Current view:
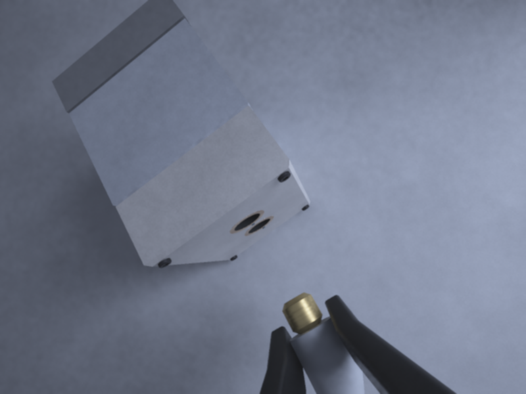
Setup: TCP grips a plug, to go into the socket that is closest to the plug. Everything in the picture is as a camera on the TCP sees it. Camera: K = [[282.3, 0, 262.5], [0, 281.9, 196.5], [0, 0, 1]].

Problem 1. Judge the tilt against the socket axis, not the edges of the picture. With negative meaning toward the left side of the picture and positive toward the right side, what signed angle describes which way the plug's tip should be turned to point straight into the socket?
-4°

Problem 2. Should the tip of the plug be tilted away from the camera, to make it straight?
No

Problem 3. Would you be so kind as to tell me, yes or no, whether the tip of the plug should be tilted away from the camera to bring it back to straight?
No

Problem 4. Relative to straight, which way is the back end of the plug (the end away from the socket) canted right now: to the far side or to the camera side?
Camera side

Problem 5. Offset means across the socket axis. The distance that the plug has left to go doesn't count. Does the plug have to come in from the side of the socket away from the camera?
No
